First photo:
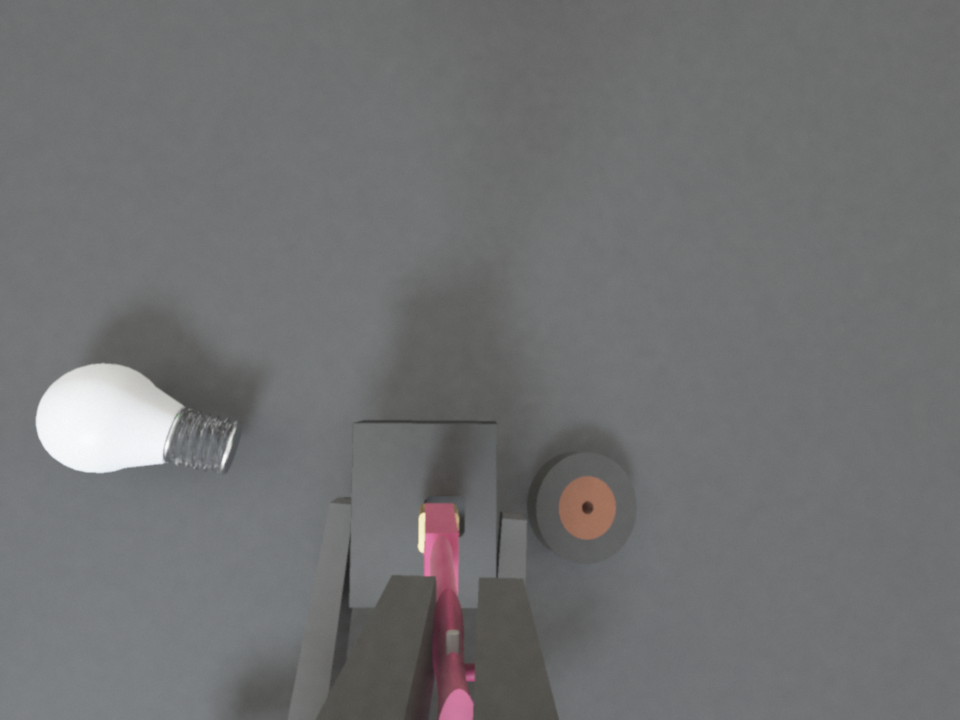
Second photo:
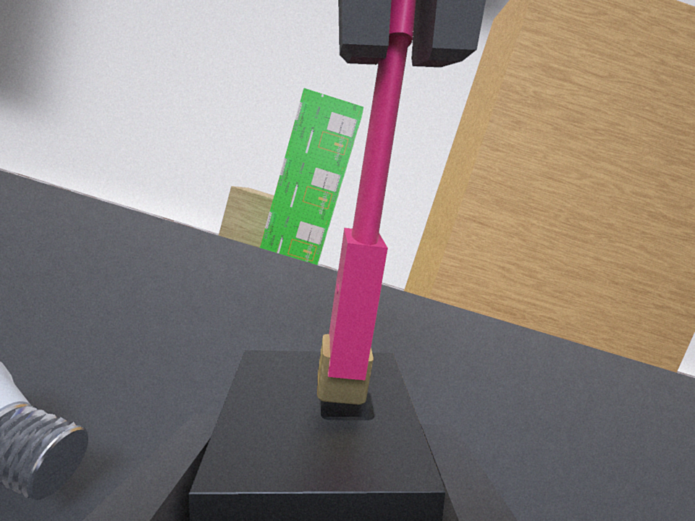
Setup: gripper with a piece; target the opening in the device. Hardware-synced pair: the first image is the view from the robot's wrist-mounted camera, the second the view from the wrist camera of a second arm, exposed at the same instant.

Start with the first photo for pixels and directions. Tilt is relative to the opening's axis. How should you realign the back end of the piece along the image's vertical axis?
Tilt it up

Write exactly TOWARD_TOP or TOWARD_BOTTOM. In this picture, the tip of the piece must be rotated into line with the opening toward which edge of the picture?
TOWARD_BOTTOM

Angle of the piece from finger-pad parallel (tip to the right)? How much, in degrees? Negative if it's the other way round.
-6

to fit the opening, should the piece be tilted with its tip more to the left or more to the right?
right

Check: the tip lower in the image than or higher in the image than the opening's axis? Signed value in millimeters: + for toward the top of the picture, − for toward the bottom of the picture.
-0.5

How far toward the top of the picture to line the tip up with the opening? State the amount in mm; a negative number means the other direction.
0.5

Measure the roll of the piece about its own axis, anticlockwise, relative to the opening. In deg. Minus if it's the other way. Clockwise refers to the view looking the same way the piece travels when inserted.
0
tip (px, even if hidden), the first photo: (437, 521)
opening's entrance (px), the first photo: (444, 516)
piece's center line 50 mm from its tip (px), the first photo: (444, 604)
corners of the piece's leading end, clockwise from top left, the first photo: (420, 504), (455, 504), (455, 539), (419, 539)
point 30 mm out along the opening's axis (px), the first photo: (436, 547)
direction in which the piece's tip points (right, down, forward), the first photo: [-0.09, 0.00, 1.00]
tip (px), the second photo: (340, 389)
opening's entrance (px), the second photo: (346, 404)
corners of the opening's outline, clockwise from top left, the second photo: (320, 390), (369, 390), (375, 419), (320, 419)
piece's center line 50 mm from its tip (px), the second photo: (382, 122)
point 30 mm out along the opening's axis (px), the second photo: (355, 257)
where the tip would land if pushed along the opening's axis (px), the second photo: (339, 405)
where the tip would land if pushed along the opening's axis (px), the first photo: (438, 518)

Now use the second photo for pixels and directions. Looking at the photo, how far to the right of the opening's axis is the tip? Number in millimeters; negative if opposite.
-1.4
